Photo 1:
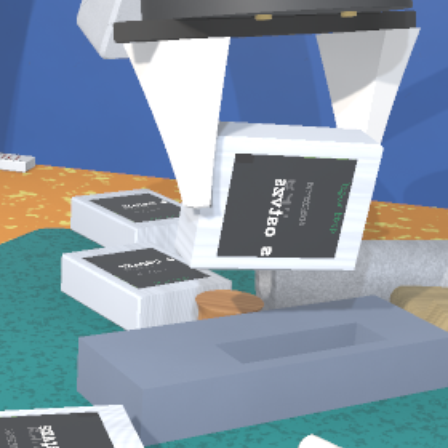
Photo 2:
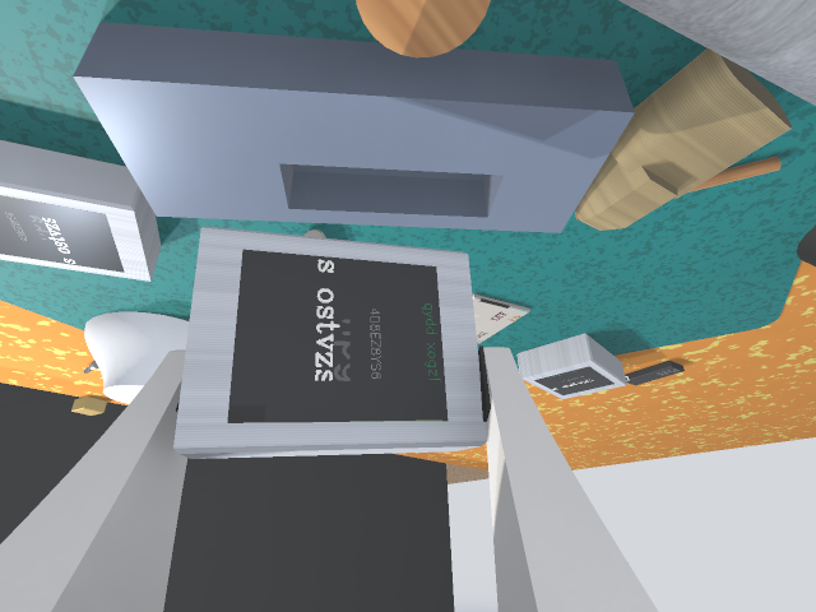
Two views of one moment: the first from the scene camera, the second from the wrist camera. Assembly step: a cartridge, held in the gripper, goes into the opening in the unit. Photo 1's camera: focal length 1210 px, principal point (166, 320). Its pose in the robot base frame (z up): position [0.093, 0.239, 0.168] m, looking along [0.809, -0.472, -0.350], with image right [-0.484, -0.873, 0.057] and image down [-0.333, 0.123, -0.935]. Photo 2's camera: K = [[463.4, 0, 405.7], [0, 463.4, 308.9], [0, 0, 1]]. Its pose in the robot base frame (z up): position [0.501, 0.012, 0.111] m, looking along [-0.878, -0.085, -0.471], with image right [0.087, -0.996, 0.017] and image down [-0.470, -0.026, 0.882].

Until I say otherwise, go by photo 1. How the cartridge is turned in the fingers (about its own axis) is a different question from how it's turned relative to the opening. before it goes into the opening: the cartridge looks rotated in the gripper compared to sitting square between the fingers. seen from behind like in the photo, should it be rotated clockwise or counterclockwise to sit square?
counterclockwise
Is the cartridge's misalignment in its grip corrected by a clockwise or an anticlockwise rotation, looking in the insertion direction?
Anticlockwise
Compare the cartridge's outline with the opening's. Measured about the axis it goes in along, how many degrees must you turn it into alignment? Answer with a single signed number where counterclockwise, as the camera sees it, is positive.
+11 degrees
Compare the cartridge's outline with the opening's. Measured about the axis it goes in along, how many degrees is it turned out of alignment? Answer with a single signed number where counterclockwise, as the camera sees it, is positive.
-11 degrees
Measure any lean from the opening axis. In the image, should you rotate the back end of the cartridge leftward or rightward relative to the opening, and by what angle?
Leftward, 6°
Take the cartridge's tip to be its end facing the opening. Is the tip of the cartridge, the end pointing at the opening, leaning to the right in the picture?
No
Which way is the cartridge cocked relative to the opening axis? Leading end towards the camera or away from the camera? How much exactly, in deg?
Away, 5 degrees
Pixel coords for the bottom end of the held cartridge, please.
(264, 260)
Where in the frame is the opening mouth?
(302, 342)
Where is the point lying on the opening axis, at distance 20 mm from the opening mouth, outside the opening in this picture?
(308, 286)
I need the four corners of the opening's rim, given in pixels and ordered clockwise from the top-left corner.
(214, 344), (357, 322), (388, 339), (242, 363)
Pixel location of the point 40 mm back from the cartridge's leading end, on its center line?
(287, 146)
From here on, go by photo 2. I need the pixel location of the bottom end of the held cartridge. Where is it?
(339, 255)
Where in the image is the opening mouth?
(391, 192)
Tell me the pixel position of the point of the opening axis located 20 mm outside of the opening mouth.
(392, 250)
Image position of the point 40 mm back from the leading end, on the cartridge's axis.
(338, 428)
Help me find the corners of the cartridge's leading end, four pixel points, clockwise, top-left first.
(207, 226), (462, 251), (441, 277), (213, 258)
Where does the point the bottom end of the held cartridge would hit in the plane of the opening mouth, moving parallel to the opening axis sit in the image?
(344, 168)
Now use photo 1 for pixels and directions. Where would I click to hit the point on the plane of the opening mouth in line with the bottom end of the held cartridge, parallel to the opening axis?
(257, 338)
